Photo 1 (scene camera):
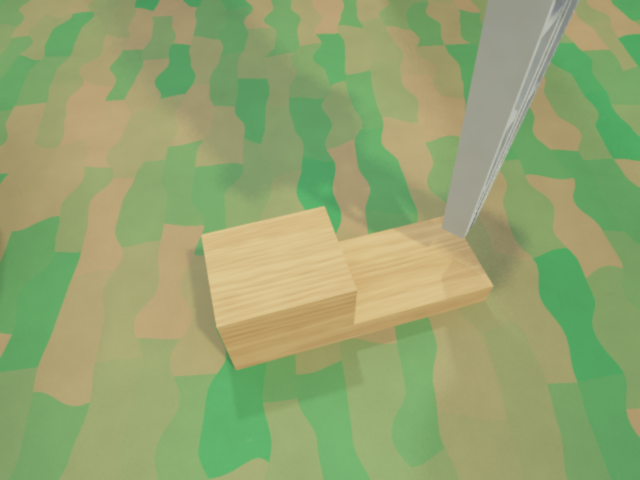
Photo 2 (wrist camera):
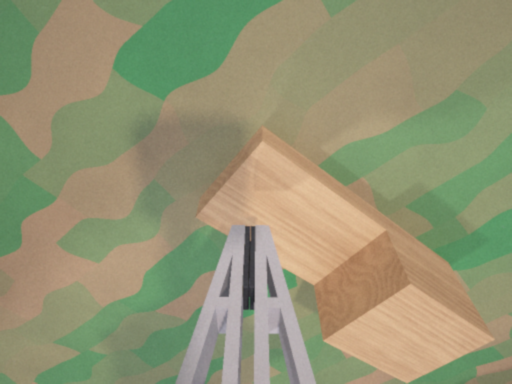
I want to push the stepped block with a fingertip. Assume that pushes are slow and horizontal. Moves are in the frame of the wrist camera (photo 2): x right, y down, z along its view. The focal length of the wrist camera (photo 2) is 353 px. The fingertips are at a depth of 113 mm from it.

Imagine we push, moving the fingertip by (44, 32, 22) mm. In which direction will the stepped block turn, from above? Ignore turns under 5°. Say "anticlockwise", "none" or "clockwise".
none
